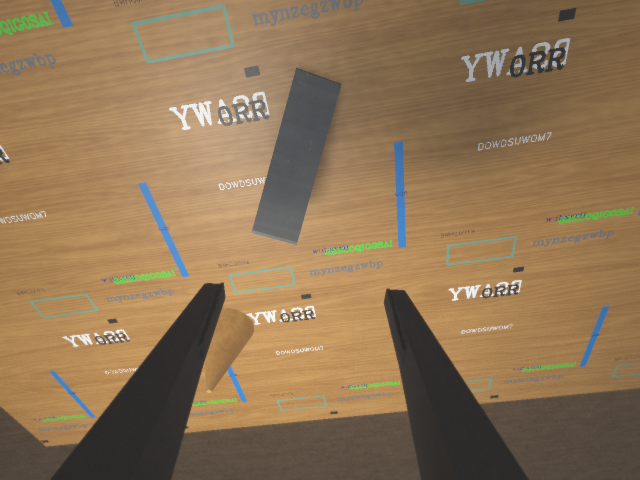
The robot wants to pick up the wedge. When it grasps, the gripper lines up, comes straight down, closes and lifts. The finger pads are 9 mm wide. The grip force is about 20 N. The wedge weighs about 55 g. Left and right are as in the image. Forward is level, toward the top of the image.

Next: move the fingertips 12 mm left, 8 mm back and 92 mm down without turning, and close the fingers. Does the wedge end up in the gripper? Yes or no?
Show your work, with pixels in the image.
Open fingertips: (238, 210) and (343, 214)
Their height above the table: 10 mm
Way in: clear.
The fingers overlap it by 38 mm from their tips.
Width at the pads: 27 mm
Once gripped, the pads press on it about 15° from head-on.
Weight: about 55 g
Center of mass: (291, 173), 30 mm horizontally from the middle of where it's gripped
The pads can hold that.
Answer: Yes
